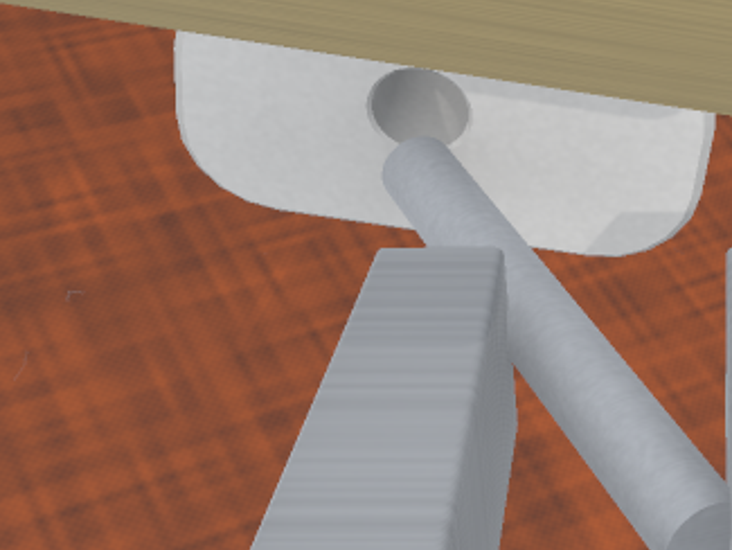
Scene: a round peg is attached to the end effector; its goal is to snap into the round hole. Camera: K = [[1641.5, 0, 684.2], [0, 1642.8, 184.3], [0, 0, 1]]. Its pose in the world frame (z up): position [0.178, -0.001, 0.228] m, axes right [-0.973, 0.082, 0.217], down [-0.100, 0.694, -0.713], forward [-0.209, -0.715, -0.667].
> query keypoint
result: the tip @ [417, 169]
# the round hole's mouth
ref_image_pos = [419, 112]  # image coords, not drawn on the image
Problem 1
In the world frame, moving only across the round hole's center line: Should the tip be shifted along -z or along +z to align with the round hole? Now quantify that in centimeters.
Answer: 0.43 cm +z
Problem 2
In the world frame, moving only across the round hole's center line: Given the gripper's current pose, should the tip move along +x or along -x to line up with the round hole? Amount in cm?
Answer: 0.06 cm +x
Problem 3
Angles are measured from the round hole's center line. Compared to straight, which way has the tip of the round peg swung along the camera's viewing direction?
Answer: Away from the camera
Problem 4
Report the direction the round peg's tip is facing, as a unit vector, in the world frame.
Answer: [0.35, -0.89, -0.27]
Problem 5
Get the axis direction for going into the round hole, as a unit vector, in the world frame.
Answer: [-0.15, -0.98, -0.10]
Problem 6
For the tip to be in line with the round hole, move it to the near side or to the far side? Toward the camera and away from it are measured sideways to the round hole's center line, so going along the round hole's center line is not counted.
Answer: near side
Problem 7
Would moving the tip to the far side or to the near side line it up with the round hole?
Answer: near side
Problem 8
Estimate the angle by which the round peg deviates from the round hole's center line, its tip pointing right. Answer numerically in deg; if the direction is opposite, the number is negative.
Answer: -27
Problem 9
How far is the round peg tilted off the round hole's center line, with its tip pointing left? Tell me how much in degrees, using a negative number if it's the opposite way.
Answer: 27
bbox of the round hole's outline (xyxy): [370, 71, 467, 152]
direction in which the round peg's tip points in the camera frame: [-0.48, -0.46, 0.75]
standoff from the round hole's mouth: 0.16 cm
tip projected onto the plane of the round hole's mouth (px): [420, 157]
